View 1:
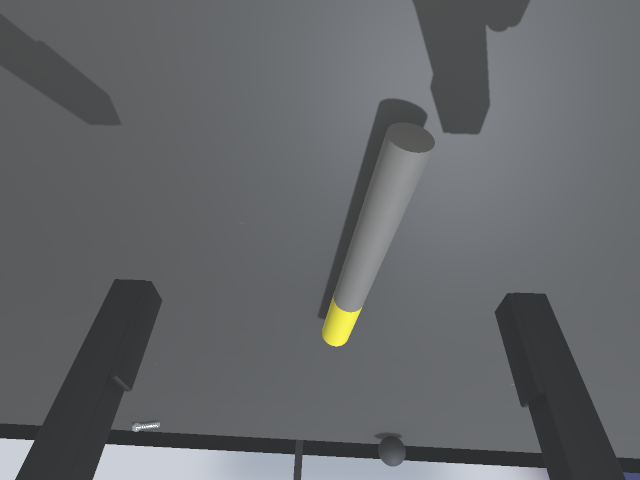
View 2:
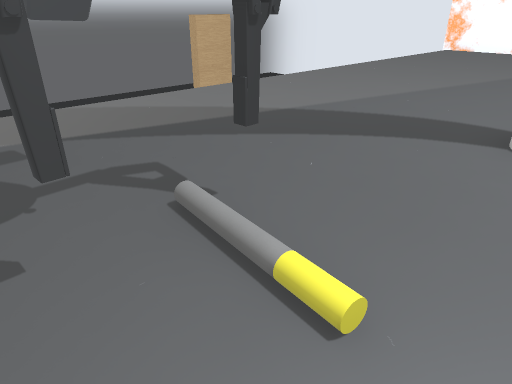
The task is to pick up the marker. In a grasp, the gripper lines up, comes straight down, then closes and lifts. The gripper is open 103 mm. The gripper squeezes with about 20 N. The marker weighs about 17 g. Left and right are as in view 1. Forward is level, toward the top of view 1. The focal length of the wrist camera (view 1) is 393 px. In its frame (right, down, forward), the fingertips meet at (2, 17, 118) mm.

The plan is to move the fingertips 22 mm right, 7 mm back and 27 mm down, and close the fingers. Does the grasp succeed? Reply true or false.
false
